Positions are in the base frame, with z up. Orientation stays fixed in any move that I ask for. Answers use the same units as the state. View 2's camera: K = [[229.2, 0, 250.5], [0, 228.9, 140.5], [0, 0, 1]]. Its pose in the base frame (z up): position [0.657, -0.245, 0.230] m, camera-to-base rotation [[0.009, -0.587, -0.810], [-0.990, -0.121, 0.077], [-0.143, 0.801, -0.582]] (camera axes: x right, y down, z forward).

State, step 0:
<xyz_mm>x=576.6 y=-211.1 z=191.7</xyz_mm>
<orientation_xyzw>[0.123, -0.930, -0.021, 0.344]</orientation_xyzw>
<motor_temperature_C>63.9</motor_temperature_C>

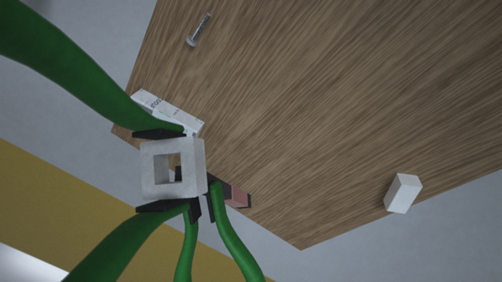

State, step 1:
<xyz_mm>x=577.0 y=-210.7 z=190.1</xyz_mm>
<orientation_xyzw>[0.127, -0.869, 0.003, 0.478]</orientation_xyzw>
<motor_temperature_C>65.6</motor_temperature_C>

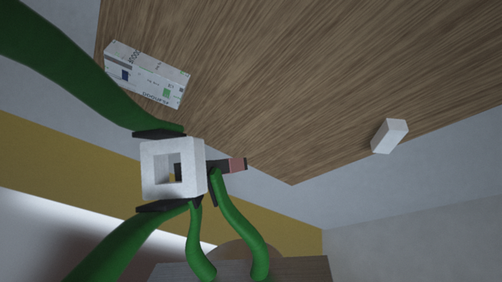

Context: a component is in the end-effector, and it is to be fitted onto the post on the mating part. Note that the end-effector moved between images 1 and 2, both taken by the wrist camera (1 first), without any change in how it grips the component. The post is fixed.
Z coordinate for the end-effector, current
190.1
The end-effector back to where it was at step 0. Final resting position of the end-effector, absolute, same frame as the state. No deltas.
x=576.6 y=-211.1 z=191.7
